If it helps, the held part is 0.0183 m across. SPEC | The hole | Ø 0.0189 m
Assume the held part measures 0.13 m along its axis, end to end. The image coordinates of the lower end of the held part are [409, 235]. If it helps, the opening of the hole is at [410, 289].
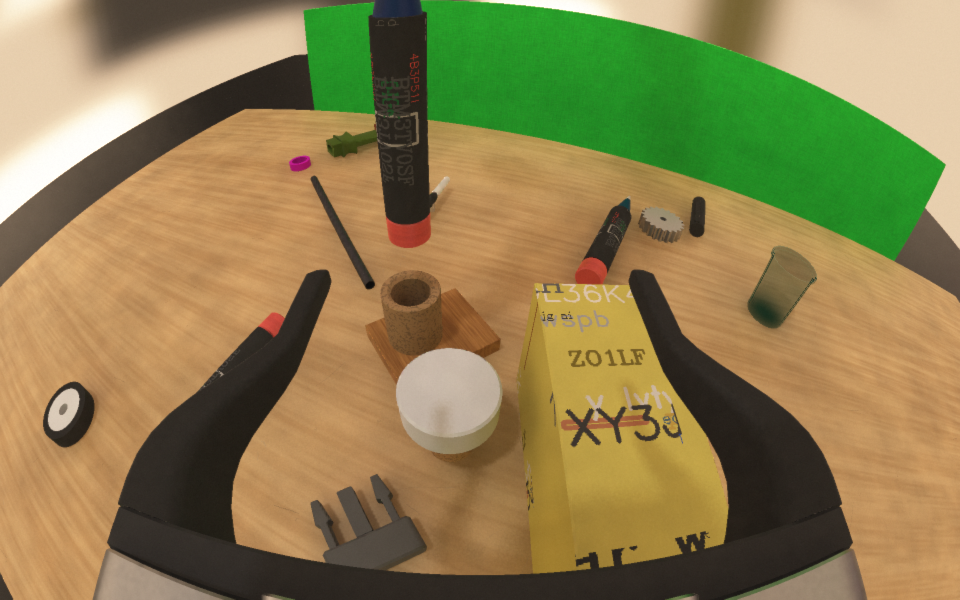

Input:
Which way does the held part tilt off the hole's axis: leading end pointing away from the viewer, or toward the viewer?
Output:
Away

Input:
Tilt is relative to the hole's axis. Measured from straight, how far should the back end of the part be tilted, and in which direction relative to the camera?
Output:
4°, away from the camera

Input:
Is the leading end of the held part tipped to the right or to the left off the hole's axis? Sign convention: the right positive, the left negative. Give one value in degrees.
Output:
0

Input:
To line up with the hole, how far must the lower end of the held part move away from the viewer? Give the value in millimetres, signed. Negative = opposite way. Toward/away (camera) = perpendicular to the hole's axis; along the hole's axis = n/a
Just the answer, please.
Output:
-3.7

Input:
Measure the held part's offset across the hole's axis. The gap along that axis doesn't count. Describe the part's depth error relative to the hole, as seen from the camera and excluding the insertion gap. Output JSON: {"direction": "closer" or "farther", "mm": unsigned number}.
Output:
{"direction": "farther", "mm": 3.7}
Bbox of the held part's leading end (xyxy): [390, 224, 428, 248]
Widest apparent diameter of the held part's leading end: 38 px
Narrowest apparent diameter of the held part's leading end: 24 px
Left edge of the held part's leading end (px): [390, 237]
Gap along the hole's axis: 27.8 mm
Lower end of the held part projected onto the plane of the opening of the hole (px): [413, 283]
